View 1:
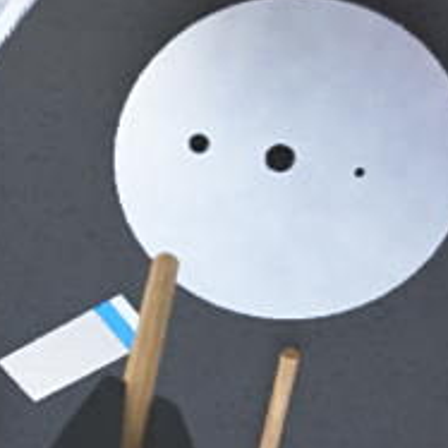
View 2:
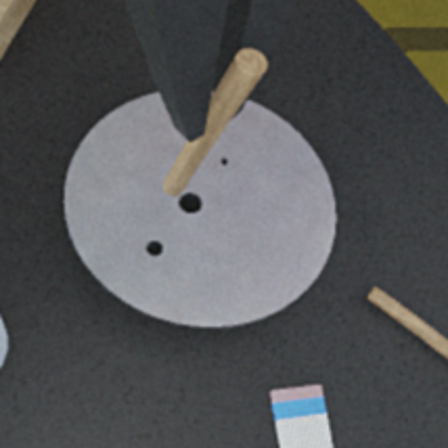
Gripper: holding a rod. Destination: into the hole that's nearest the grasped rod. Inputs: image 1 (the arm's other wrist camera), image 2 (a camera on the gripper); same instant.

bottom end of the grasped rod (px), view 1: (166, 262)
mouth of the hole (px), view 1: (198, 143)
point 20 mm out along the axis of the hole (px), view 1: (194, 179)
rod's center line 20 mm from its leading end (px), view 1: (150, 330)
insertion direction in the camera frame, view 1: [0.05, -0.37, 0.93]
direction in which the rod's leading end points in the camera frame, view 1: [0.11, -0.48, 0.87]
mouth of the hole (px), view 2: (154, 248)
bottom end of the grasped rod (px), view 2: (173, 186)
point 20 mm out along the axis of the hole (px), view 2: (160, 223)
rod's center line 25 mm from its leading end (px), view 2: (196, 148)
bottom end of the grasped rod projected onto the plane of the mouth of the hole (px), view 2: (155, 260)
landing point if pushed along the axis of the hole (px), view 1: (183, 151)
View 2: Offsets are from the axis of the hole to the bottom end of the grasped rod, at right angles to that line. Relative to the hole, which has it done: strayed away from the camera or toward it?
toward
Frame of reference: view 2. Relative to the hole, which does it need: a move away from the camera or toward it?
away
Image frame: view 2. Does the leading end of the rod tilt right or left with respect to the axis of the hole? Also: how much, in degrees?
6° left
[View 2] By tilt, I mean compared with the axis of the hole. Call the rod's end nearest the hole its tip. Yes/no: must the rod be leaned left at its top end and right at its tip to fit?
yes
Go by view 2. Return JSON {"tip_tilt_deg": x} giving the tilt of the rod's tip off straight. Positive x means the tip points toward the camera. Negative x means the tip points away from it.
{"tip_tilt_deg": -5}
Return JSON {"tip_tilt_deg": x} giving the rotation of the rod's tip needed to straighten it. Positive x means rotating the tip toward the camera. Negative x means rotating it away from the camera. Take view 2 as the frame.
{"tip_tilt_deg": 5}
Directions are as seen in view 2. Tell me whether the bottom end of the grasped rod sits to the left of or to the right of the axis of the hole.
right
